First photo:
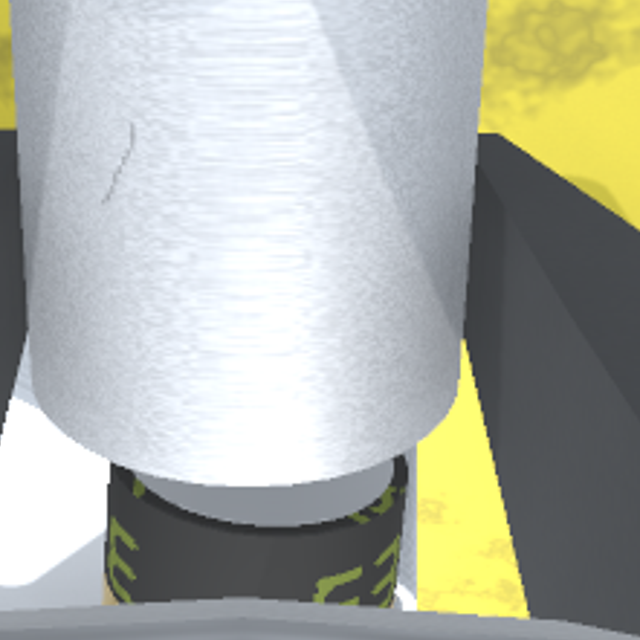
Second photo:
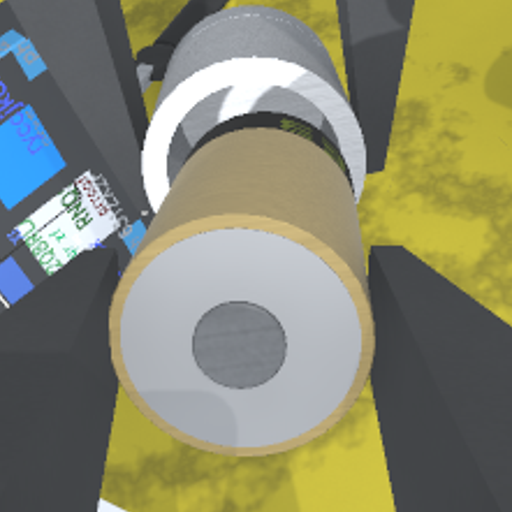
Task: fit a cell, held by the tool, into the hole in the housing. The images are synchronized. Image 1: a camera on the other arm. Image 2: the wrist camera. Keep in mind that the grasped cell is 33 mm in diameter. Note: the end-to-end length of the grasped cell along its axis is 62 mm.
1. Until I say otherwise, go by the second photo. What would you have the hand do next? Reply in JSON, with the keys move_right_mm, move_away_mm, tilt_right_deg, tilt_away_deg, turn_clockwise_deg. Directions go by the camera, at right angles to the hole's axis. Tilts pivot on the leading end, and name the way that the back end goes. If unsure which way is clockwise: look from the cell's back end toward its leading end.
{"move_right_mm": -1.8, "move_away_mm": -1.5, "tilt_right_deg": 4, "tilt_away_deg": 5, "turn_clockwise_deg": 0}
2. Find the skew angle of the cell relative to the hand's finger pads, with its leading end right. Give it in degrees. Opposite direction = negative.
5
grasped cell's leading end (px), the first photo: (259, 449)
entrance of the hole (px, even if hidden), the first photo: (245, 358)
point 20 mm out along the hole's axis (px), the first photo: (244, 518)
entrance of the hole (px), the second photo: (254, 168)
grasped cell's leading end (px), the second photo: (265, 198)
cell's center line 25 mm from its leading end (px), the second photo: (257, 243)
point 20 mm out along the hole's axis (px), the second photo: (256, 207)
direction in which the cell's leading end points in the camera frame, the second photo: [0.06, -0.34, 0.94]
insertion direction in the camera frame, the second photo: [-0.02, -0.42, 0.91]
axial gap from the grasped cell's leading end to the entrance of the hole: 12 mm
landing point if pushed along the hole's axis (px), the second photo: (263, 175)
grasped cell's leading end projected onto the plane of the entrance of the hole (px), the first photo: (260, 351)
